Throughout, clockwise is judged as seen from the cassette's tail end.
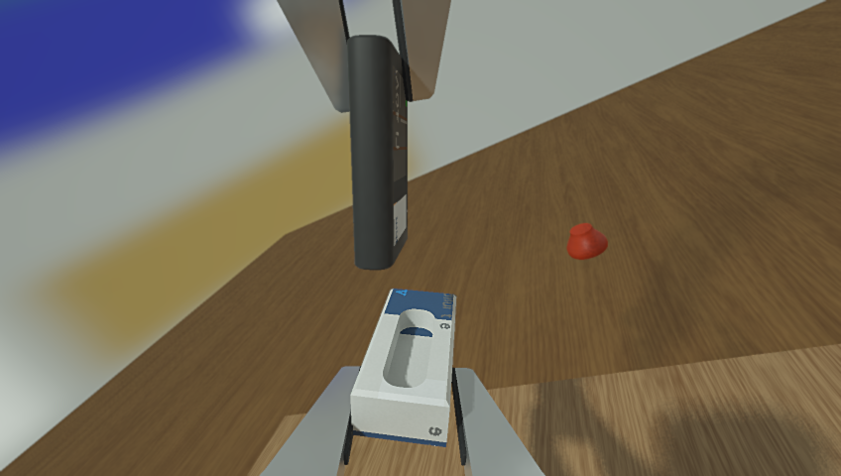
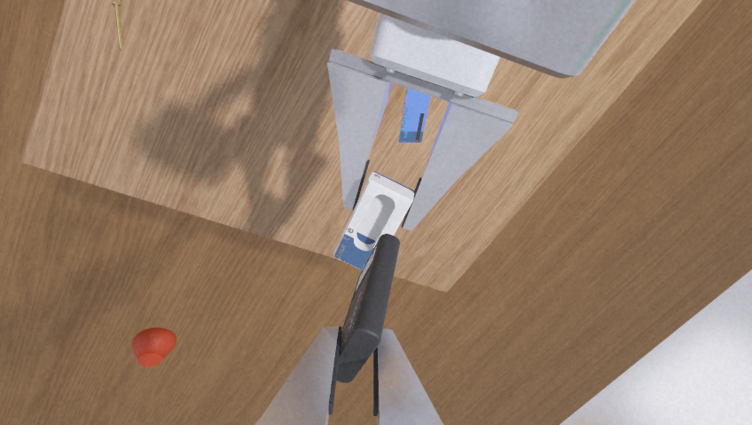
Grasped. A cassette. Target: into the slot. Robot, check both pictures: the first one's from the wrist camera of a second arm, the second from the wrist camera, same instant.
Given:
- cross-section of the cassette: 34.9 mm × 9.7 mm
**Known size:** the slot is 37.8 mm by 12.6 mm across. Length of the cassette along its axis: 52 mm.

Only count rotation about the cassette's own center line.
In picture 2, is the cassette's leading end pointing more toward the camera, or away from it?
Away
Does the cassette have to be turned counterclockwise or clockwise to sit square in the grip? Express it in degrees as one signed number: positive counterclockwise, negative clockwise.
17
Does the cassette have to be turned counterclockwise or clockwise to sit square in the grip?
Counterclockwise
